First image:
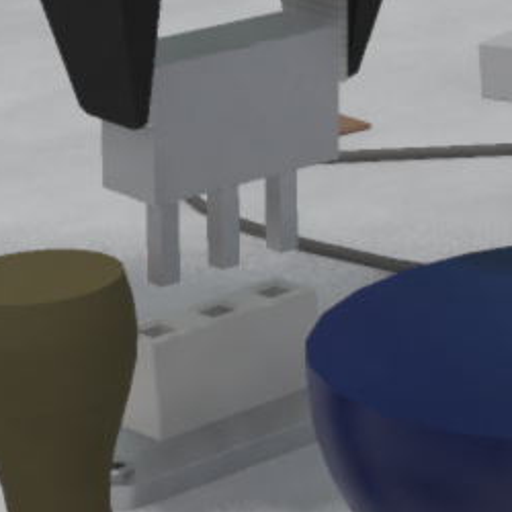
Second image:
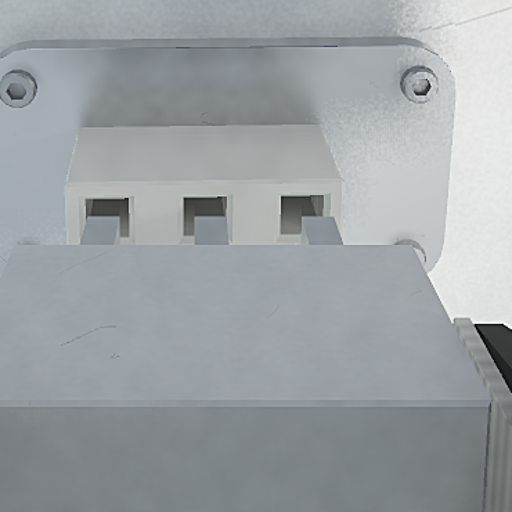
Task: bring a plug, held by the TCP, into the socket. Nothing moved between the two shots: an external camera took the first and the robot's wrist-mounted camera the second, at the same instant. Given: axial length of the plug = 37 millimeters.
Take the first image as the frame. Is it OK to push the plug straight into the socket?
No. Swing the plug's rear end 4 degrees left and 2 degrees to the far side, pivoting on its leading end. Move the plug 1.8 mm left and 2.7 mm to the far side. Then slide it straight in.
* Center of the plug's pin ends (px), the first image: [223, 264]
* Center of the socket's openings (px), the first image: [216, 308]
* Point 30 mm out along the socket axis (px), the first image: [200, 126]
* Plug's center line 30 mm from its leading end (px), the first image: [221, 81]
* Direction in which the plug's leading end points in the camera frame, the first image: [0.03, 0.96, 0.27]
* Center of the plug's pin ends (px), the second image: [210, 231]
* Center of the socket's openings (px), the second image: [205, 219]
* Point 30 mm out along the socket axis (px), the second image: [219, 401]
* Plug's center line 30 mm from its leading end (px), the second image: [216, 417]
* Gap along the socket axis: 7.9 mm
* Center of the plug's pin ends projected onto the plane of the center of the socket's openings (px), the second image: [207, 195]
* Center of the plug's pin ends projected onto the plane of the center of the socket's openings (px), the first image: [228, 312]

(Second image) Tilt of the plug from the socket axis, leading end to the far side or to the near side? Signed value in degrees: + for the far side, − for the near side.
4
